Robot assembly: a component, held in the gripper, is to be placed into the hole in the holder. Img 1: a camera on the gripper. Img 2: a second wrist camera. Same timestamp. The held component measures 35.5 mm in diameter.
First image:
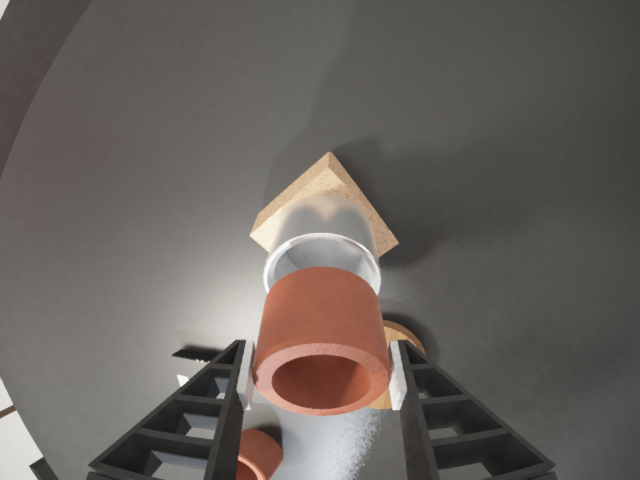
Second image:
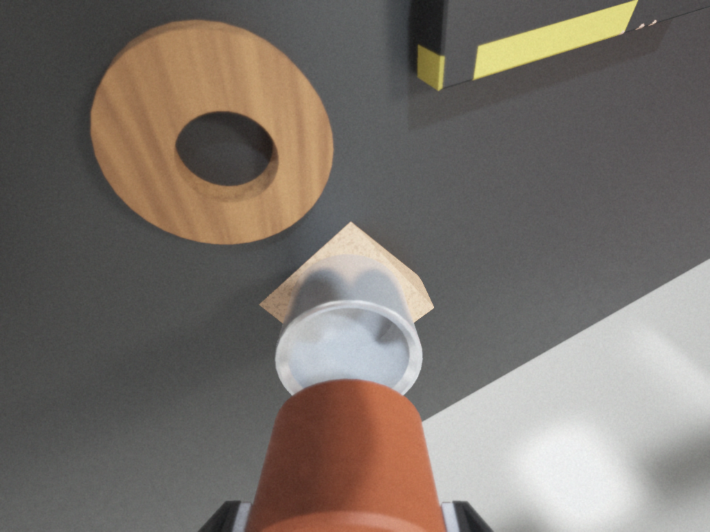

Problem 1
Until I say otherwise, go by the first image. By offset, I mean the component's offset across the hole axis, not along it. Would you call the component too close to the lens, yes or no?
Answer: Yes
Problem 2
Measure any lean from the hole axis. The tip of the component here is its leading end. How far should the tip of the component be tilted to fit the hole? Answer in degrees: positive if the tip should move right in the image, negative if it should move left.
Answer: +1.8°
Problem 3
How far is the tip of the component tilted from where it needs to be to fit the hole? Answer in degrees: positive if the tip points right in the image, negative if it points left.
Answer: -1.8°
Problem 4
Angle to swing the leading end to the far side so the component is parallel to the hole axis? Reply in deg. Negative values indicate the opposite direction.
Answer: -0.1
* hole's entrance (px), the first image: [322, 284]
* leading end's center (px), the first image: [321, 312]
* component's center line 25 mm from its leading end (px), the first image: [321, 380]
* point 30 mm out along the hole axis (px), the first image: [318, 349]
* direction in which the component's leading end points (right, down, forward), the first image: [0.00, -0.53, 0.85]
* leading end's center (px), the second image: [348, 433]
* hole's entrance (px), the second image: [349, 364]
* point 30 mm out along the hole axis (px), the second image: [351, 469]
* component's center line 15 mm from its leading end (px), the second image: [346, 502]
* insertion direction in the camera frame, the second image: [-0.03, -0.43, 0.90]
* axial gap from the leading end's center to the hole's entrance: 1.89 cm
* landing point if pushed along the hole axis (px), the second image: [347, 375]
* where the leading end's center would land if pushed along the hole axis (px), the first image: [323, 275]
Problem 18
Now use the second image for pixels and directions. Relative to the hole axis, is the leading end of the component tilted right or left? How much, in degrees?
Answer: right, 1.8°
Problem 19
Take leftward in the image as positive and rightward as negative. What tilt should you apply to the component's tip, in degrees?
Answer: 1.8°
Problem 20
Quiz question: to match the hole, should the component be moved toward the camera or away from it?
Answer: Toward it
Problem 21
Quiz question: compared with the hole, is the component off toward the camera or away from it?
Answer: Away from it
